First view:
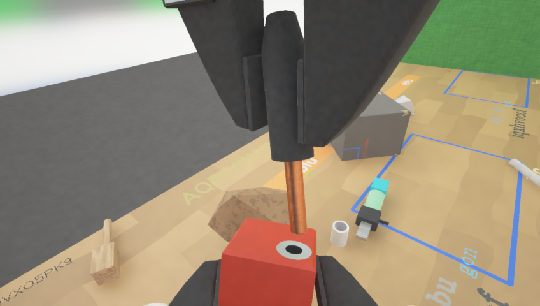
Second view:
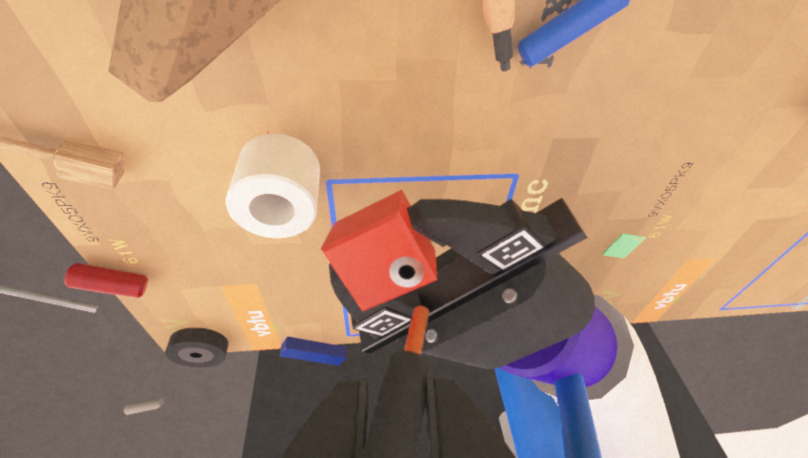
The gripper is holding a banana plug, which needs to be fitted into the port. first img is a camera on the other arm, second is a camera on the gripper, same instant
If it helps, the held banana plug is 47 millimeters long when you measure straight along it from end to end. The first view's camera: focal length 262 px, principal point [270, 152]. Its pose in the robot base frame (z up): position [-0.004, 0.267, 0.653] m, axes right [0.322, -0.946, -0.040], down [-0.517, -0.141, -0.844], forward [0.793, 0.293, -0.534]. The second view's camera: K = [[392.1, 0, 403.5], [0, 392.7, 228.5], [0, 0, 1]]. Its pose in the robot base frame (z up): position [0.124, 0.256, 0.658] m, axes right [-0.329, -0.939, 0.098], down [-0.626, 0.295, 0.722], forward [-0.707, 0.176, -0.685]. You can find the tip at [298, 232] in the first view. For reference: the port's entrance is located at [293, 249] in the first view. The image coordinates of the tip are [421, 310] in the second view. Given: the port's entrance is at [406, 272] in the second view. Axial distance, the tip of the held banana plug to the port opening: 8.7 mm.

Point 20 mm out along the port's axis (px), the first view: [302, 177]
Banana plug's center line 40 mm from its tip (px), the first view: [284, 54]
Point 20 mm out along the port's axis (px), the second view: [403, 316]
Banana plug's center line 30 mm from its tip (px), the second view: [398, 415]
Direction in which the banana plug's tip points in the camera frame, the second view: [0.19, -0.50, 0.84]
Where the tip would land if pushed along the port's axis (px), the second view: [421, 291]
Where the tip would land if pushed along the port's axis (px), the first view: [294, 266]

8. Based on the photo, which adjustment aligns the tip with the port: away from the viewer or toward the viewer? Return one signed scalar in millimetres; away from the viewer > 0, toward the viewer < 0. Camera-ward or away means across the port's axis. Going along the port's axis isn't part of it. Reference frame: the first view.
7.5

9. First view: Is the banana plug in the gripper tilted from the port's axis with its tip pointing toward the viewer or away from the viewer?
Away
